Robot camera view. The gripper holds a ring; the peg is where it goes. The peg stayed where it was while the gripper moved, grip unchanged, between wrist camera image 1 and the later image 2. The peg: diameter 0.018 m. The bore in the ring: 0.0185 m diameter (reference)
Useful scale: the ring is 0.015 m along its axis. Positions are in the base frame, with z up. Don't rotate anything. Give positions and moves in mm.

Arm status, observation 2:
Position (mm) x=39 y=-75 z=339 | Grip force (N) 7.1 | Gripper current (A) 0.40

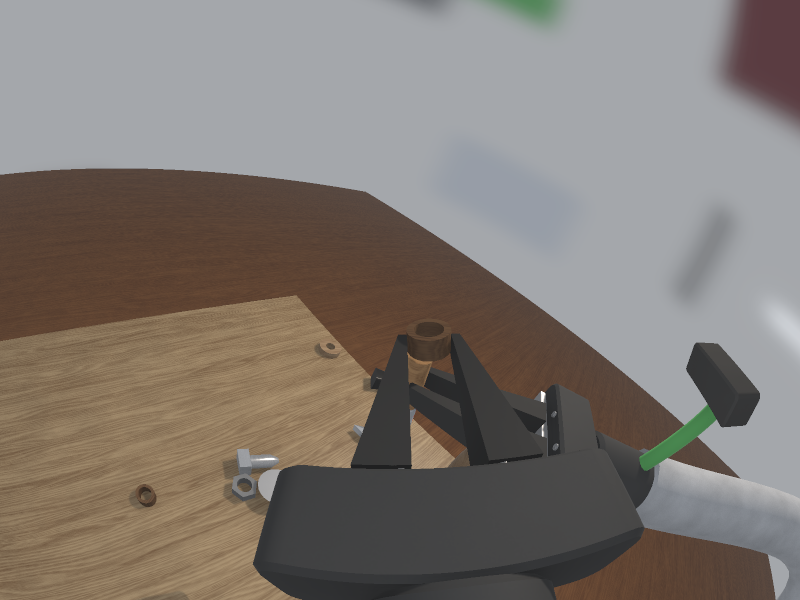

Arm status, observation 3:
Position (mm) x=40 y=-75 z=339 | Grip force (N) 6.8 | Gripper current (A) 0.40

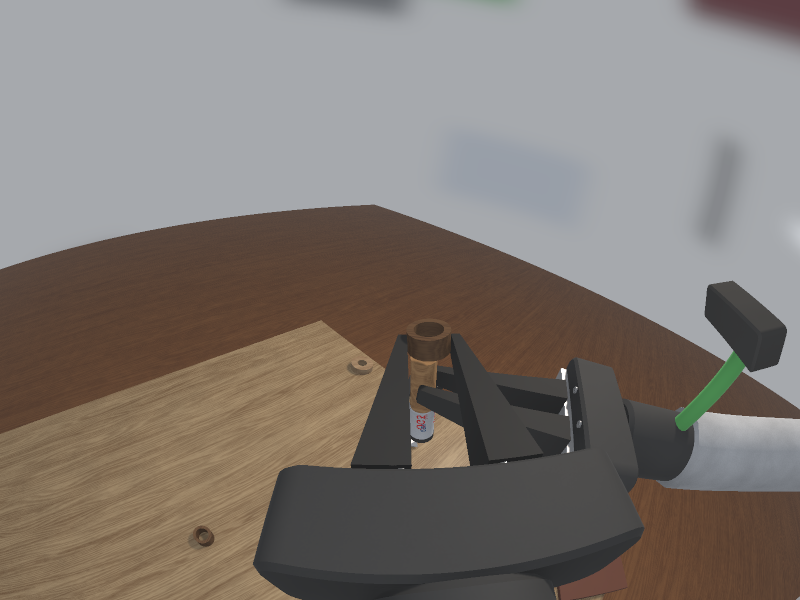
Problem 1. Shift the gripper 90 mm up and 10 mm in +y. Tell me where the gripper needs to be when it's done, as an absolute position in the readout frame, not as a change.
x=40 y=-65 z=429
